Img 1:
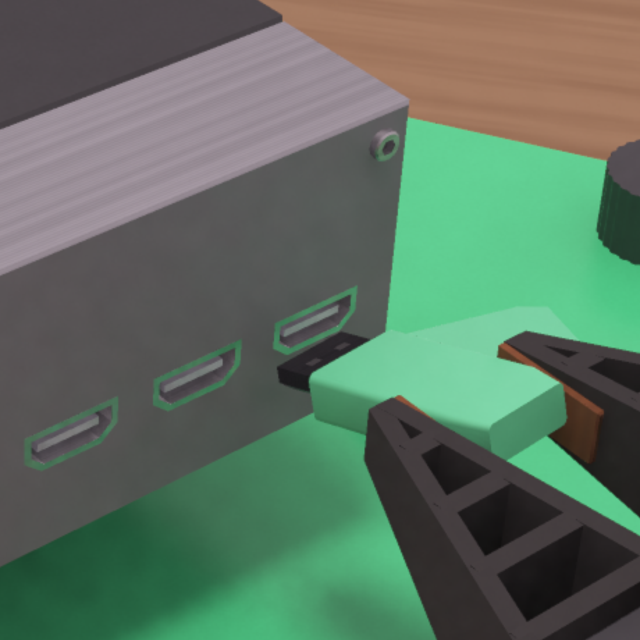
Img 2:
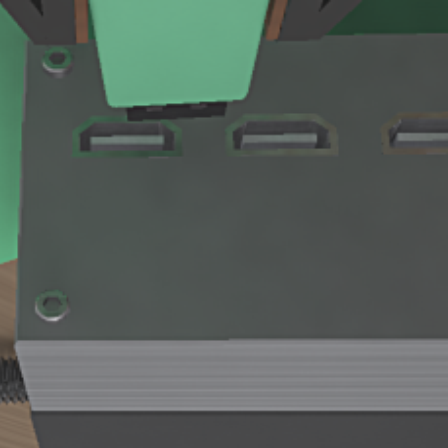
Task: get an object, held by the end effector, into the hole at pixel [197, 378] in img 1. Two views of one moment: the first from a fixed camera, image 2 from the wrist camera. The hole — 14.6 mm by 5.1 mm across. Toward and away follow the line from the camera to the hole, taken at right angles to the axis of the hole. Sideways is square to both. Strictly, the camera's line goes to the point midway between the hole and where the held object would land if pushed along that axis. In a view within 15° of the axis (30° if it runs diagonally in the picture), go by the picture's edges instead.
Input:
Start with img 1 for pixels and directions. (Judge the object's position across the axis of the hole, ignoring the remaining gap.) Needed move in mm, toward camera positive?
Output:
11.2 mm
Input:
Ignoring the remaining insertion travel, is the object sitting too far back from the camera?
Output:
Yes.
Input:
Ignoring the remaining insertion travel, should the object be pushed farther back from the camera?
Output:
No.
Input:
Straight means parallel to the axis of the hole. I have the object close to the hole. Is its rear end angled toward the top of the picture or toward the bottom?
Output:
Top
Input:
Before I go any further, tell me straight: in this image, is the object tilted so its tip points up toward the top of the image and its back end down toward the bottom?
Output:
No
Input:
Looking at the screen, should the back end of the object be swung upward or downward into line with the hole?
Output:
downward
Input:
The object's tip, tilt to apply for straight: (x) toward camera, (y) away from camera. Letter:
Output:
x
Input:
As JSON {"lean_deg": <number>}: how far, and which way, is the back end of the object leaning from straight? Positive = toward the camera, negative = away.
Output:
{"lean_deg": 10.1}
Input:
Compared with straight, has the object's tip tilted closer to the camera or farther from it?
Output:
Farther from the camera.
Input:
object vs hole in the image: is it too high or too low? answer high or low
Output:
high
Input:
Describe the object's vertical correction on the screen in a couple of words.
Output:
Move it down
